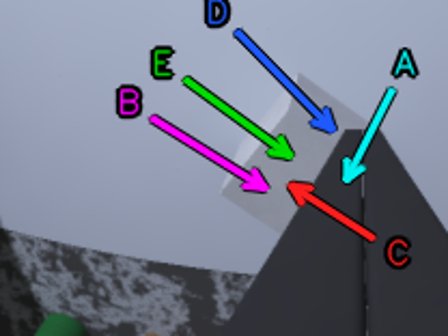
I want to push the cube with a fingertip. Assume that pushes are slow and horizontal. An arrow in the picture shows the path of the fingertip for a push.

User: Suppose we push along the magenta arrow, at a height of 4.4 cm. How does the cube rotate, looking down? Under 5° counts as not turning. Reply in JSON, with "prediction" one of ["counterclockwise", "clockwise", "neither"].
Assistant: {"prediction": "counterclockwise"}
